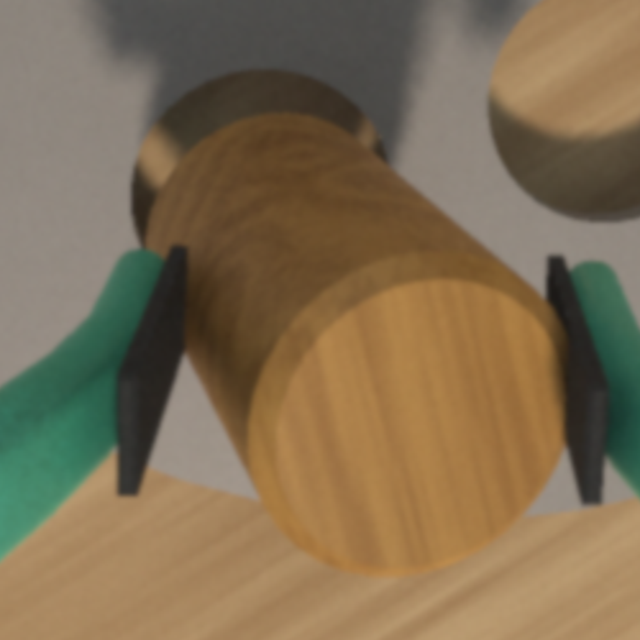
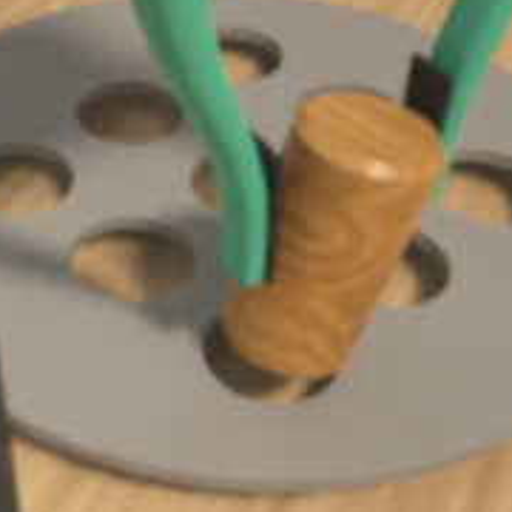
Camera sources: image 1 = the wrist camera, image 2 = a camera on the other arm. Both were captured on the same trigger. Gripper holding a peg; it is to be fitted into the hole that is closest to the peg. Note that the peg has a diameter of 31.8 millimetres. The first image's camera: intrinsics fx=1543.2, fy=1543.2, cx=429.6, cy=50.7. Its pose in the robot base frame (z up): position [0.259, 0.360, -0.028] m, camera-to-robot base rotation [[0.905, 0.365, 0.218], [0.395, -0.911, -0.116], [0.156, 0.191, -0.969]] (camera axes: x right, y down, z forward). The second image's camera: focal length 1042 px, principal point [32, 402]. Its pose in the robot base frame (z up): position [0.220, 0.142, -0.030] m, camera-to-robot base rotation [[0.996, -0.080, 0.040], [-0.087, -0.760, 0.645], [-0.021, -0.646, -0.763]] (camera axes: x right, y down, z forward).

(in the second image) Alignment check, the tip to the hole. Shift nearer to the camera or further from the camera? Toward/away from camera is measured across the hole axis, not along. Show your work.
The second image: tip at [283, 337], hole at [270, 351]
The first image: tip at [270, 233], hole at [263, 196]
Let g be the gap along the axis, d the offset away from the second image's camera, and s the offset to the right in the second image
s ≈ 2.3 mm
In the second image it looks 4.0 mm out along the axis: 0.7 g + 0.72 d = 4.0
In the first image it looks 4.7 mm out along the axis: 0.29 g - 0.55 d + 0.78 s = 4.7
Solving: g = 7.2 mm, d = -1.5 mm
=> Further

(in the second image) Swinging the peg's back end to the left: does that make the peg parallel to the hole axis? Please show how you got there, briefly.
Tip at [283, 337]
50 mm back along its center line: [361, 158]
If it were straight, that would be at [323, 167]
The difference has a component of 35.0 px to the right
At about 5.02 px/mm, that's 35.0 / 5.02 = 7.0 mm
Its back end leans asin(7.0 / 50) = 8° that way, so its tip points to the left
=> Yes

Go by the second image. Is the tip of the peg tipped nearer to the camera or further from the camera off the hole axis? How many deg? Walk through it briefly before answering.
Tip at [283, 337]
50 mm back along its center line: [361, 158]
If it were straight, that would be at [323, 167]
The difference has a component of 18.6 px further from the camera
At about 2.94 px/mm, that's 18.6 / 2.94 = 6.3 mm
Its back end leans asin(6.3 / 50) = 7° that way, so its tip points nearer to the camera
=> 7° nearer
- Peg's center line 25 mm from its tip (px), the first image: [326, 303]
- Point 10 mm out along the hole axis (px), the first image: [267, 219]
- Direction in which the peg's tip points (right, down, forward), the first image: [-0.34, -0.20, 0.92]
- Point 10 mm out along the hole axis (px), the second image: [276, 323]
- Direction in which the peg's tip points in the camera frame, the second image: [-0.15, 0.70, 0.70]
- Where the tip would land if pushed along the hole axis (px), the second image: [278, 357]
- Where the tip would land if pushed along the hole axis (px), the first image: [267, 216]

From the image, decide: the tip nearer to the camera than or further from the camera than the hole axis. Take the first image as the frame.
Further

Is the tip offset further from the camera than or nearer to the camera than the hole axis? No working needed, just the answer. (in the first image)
Further
